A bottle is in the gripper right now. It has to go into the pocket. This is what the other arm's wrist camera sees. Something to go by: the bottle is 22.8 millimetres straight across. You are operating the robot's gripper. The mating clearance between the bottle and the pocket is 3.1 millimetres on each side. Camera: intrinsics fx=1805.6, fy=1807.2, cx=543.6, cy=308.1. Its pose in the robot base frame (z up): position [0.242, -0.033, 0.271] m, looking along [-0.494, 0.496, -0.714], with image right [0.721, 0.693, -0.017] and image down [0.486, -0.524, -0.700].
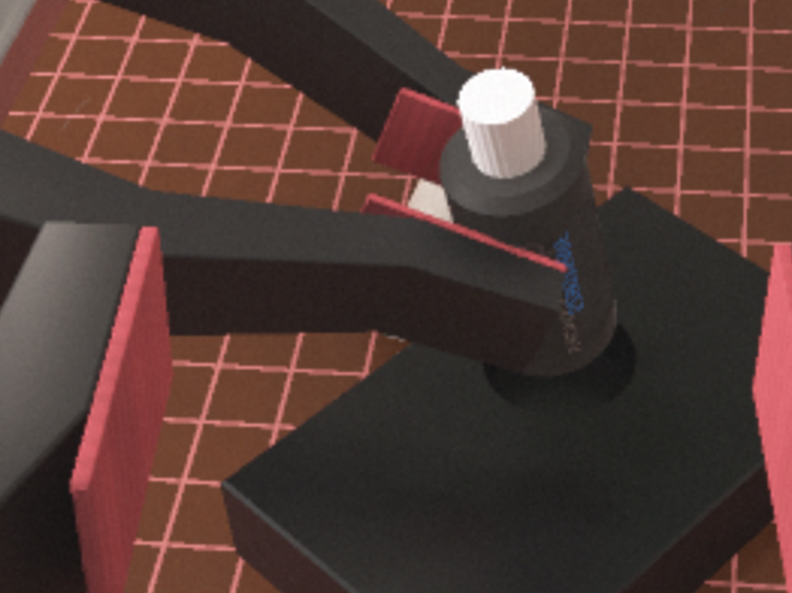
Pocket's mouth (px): [559, 357]
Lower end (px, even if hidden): [553, 329]
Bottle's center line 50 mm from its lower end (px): [504, 132]
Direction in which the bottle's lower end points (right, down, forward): [0.15, 0.61, 0.78]
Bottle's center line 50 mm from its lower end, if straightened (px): [548, 104]
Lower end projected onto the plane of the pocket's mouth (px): [554, 415]
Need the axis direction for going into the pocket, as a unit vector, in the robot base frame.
[0.00, 0.00, -1.00]
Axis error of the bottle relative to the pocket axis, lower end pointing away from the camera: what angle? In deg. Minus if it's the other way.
6.6
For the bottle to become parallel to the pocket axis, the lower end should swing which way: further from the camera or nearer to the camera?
Nearer
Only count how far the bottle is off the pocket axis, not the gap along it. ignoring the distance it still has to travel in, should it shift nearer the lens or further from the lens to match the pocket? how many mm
further from the lens, 15 mm
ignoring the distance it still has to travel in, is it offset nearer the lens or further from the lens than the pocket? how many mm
nearer the lens, 15 mm
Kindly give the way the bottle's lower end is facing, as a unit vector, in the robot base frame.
[0.02, 0.18, -0.98]
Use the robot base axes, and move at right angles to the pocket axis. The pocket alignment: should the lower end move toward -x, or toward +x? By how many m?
-x, 0.009 m
